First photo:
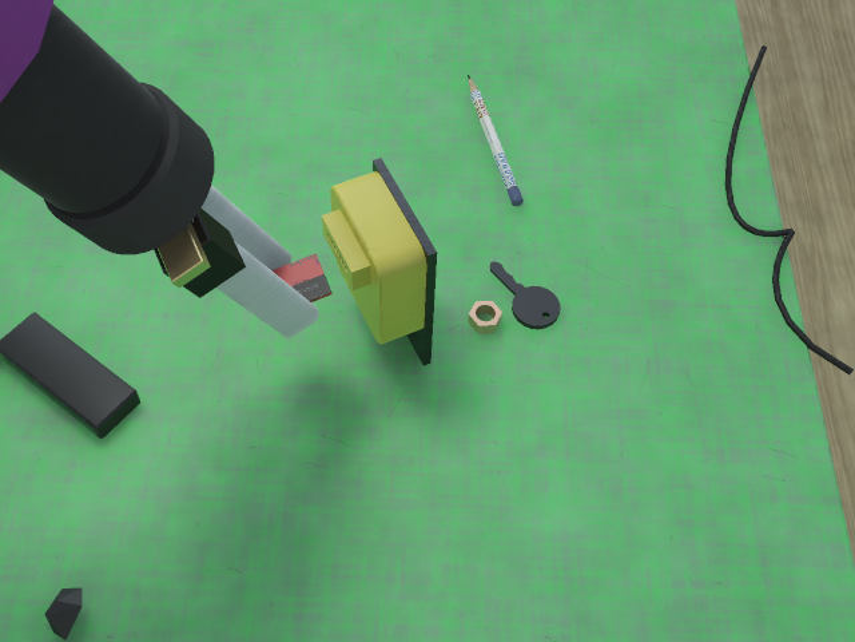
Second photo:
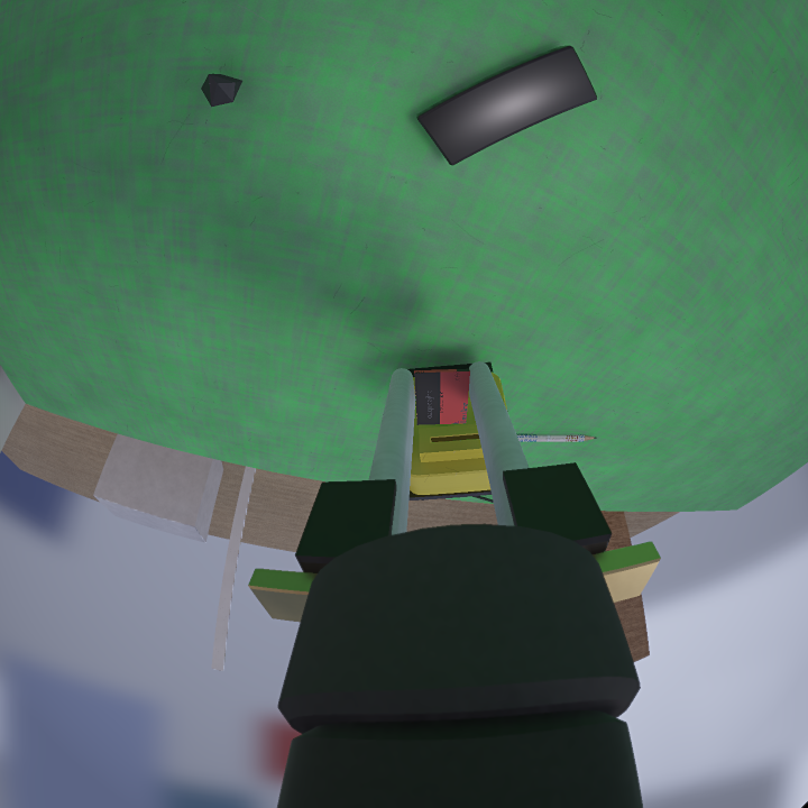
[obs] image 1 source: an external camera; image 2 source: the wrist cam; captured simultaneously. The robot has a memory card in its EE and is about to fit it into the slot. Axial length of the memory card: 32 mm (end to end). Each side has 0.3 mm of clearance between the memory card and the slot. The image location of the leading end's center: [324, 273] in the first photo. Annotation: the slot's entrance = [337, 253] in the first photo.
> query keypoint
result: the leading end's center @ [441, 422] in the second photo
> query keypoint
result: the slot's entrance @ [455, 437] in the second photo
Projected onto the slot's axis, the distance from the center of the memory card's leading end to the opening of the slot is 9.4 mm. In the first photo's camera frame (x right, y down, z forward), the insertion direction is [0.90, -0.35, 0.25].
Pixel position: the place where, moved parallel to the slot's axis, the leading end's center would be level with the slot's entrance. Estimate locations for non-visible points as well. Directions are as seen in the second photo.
[442, 433]
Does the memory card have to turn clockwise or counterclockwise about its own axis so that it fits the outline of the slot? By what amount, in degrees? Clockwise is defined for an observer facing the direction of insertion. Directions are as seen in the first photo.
0°
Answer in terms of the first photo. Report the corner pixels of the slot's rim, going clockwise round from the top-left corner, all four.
[327, 232], [346, 270], [347, 273], [327, 236]
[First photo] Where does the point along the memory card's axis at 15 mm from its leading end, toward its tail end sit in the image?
[294, 285]
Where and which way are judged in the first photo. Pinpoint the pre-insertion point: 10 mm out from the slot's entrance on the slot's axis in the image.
[317, 259]
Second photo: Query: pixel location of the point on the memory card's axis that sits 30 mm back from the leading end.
[442, 374]
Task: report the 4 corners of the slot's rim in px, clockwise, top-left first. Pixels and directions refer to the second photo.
[431, 437], [479, 433], [479, 438], [431, 441]
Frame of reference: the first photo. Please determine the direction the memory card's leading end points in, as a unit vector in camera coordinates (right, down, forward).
[0.92, -0.37, 0.08]
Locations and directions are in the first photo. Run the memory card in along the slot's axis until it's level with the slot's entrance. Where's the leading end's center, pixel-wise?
[342, 266]
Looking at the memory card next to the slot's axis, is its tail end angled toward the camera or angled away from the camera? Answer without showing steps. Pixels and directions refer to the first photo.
Away
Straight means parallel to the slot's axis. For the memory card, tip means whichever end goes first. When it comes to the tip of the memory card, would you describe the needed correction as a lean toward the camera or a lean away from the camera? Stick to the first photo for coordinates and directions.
Away
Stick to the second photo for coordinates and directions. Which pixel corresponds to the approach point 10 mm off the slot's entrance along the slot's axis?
[455, 426]
